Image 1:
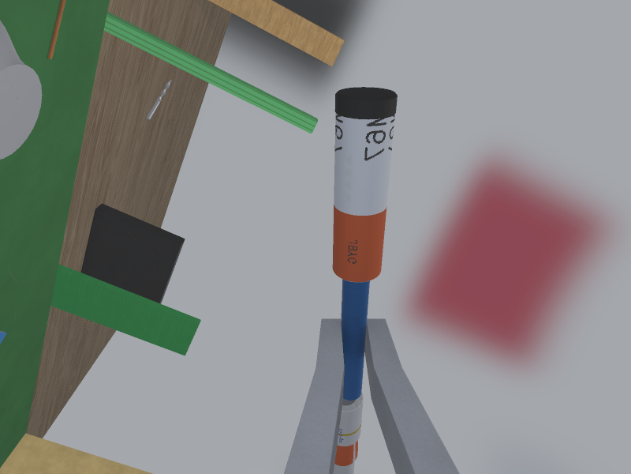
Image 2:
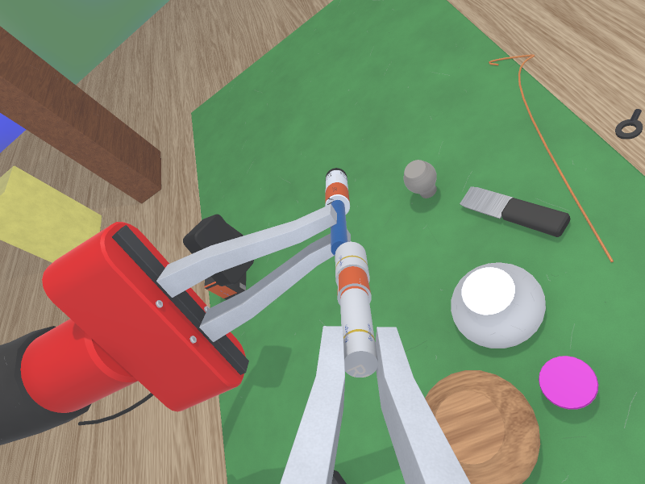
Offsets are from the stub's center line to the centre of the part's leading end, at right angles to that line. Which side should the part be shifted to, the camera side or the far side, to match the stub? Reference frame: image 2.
The far side, 1.0 mm.

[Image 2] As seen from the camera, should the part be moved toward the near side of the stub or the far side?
far

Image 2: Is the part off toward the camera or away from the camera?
toward the camera

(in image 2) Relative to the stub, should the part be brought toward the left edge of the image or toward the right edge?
It should be brought toward the left edge.

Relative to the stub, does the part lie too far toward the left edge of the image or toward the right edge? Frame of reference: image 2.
It lies too far toward the right edge.
